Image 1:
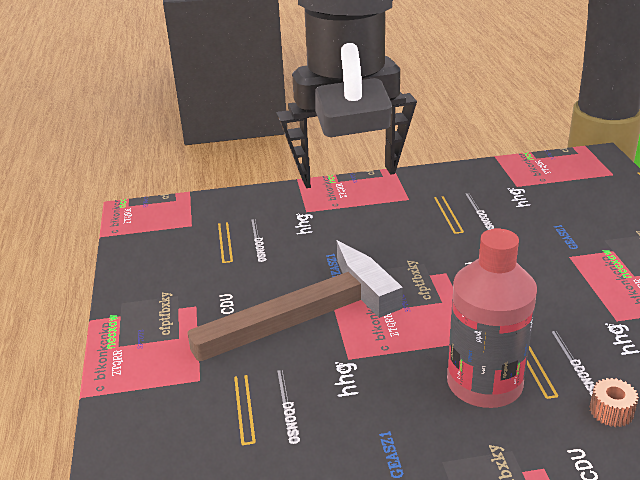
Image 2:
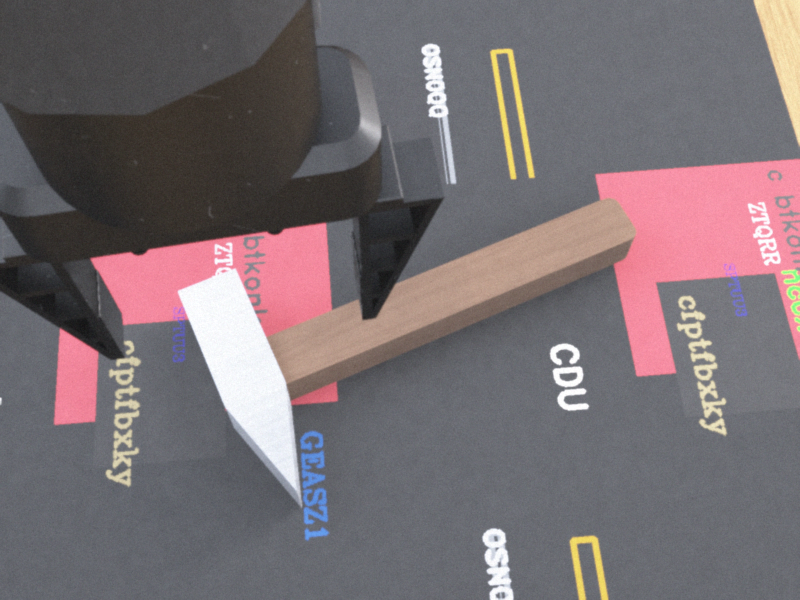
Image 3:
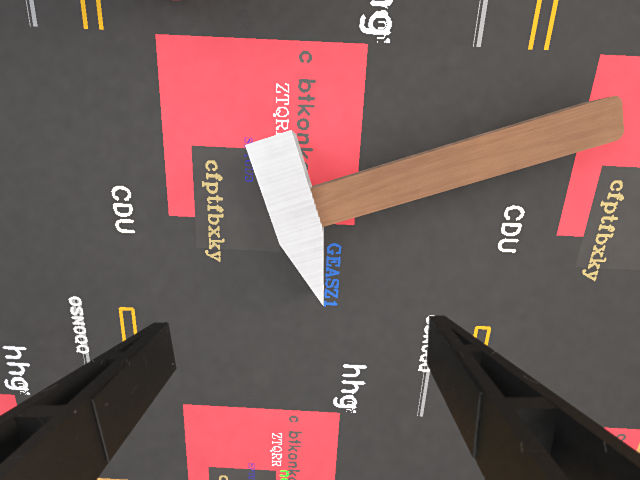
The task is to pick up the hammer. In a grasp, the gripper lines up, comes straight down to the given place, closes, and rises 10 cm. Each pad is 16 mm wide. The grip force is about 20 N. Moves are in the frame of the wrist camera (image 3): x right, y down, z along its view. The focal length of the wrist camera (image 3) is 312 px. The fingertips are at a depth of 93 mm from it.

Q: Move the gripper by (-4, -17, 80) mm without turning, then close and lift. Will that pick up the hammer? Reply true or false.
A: false
